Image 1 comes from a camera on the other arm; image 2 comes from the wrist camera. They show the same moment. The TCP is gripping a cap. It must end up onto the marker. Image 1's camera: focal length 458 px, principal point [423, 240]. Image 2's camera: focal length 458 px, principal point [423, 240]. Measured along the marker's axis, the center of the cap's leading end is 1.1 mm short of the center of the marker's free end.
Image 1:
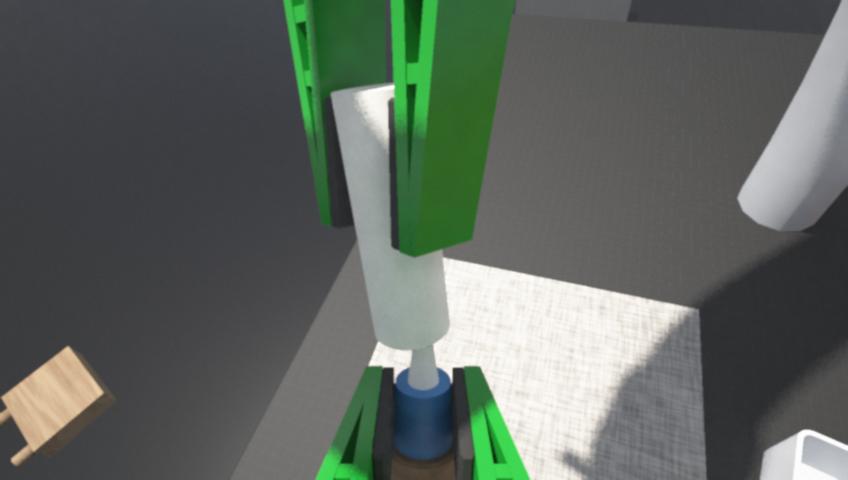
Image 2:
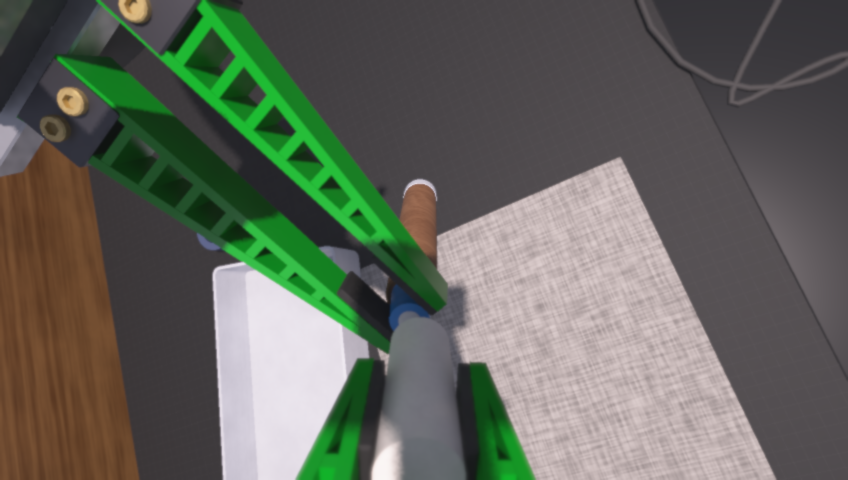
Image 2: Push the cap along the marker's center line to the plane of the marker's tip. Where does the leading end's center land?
[420, 340]
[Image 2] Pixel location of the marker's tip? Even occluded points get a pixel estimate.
[408, 340]
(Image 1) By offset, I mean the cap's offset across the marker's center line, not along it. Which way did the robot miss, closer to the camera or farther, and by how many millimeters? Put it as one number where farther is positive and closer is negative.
+2.2 mm
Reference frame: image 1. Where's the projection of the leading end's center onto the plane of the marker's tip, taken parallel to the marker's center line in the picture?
[412, 333]
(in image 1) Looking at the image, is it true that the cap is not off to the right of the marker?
Yes
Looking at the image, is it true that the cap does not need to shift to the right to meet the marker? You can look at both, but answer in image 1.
No
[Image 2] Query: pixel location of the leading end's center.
[420, 343]
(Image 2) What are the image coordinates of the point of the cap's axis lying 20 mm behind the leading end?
[419, 391]
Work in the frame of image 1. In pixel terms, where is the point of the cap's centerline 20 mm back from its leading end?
[397, 226]
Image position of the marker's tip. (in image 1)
[423, 339]
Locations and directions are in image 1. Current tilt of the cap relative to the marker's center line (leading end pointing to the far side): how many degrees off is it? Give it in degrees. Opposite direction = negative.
5
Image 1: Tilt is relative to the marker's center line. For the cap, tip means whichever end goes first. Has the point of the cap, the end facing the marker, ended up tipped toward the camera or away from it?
Away from it
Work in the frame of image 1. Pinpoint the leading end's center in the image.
[412, 328]
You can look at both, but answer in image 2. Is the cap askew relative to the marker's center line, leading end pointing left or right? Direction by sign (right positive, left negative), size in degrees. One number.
-1
